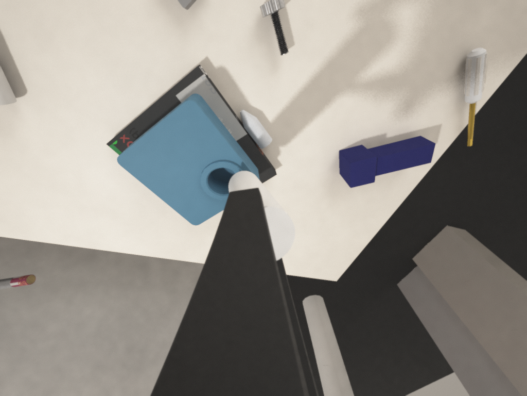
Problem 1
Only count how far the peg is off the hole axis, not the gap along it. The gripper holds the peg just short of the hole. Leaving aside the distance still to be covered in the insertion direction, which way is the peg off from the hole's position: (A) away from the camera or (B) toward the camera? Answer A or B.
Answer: B

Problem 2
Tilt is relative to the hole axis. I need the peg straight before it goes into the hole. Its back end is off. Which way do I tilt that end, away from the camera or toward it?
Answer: Away from the camera.

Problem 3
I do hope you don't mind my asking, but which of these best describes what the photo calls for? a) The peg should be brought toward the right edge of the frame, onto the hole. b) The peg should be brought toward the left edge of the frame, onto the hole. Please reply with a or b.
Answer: b
